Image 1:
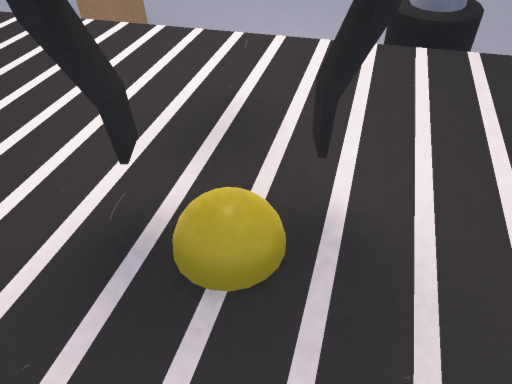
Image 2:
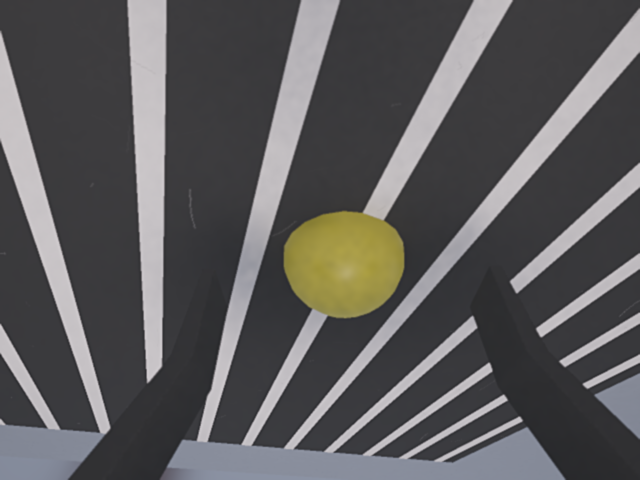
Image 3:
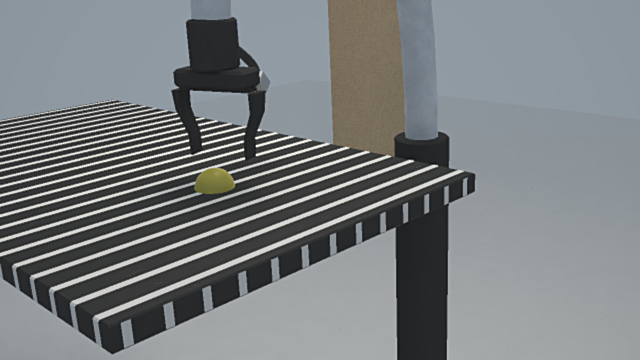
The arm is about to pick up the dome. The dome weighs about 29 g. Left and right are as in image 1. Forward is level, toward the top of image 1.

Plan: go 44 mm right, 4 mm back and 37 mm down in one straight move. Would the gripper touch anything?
Yes
